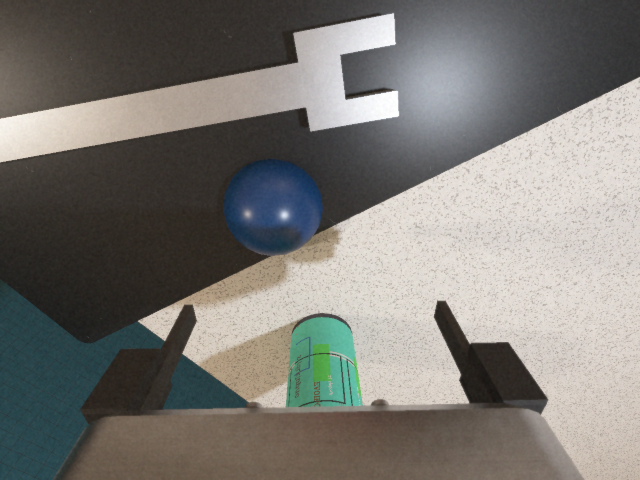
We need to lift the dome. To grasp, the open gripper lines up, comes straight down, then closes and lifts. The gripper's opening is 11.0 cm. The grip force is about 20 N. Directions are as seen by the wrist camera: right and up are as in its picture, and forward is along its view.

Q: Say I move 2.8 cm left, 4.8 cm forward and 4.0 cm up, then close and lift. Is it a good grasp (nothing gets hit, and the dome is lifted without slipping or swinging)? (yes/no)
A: no

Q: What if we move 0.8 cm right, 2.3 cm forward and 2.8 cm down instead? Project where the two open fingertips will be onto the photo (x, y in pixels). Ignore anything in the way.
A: (227, 354) and (434, 350)

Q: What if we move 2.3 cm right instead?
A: (246, 311) and (484, 307)

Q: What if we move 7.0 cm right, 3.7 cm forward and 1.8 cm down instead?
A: (342, 328) and (532, 325)

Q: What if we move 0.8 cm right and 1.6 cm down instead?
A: (213, 345) and (452, 341)

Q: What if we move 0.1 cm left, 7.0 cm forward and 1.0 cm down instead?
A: (233, 303) and (396, 301)

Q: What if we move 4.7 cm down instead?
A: (195, 413) and (434, 408)

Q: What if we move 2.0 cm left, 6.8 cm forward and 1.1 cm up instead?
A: (205, 272) and (369, 270)
